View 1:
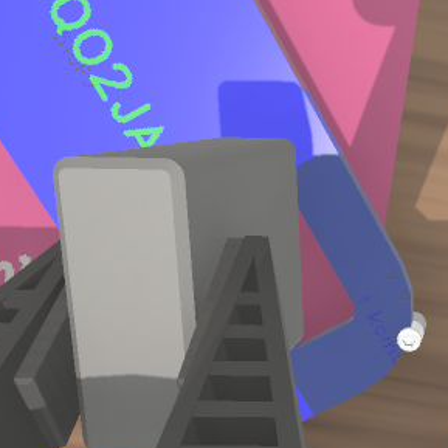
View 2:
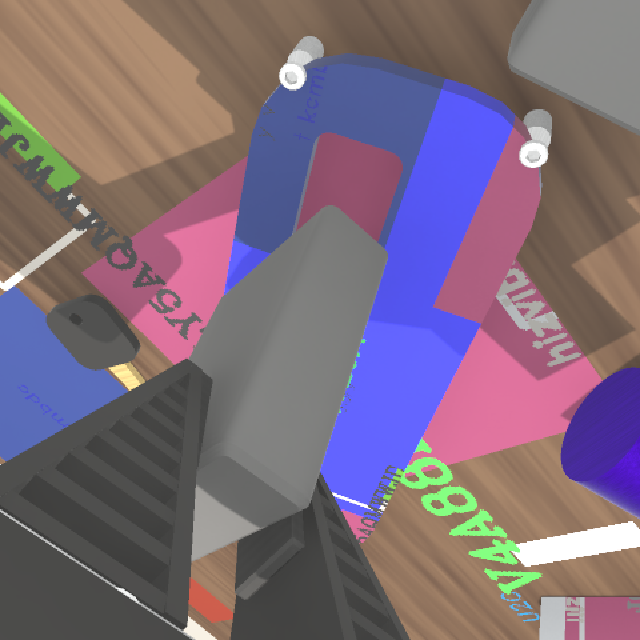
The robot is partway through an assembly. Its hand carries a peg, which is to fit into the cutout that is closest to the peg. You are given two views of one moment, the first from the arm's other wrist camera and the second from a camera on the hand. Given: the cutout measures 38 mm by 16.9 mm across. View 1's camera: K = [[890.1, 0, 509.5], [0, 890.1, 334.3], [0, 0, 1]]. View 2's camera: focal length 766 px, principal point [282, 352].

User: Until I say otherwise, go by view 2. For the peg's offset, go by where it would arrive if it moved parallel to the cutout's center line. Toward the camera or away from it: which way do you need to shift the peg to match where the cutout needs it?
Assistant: Toward

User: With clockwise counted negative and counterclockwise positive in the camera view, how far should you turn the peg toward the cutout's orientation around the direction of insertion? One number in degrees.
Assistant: +28°

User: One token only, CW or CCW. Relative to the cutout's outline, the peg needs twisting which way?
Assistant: CCW

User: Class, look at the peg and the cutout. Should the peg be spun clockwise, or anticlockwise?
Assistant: anticlockwise

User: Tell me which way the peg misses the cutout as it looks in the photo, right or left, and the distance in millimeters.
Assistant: Left, 2.6 millimeters

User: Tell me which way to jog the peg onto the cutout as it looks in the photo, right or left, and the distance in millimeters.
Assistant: Right, 2.6 millimeters

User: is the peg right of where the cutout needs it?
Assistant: no

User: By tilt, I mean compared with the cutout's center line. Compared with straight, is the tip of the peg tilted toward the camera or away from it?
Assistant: The tip is tilted 2° toward the camera.

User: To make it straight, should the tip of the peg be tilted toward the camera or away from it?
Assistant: The tip should be tilted 2° away from the camera.

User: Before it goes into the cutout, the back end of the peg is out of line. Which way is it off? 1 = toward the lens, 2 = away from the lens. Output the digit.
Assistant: 2
